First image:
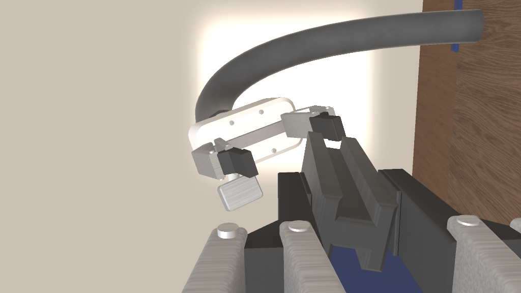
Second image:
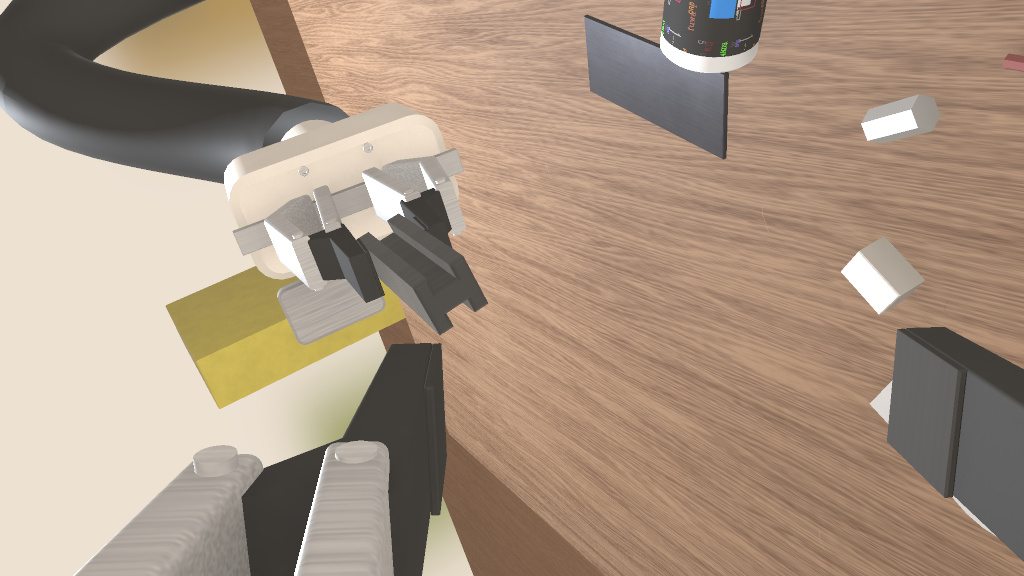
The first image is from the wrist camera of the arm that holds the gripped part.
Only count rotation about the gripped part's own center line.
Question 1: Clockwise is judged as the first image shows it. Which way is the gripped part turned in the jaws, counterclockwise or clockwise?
clockwise
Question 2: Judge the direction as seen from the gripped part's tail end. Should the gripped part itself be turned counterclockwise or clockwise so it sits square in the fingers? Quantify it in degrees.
counterclockwise, 9°
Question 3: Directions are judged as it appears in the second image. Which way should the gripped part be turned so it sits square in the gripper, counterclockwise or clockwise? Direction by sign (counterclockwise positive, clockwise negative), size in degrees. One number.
-9
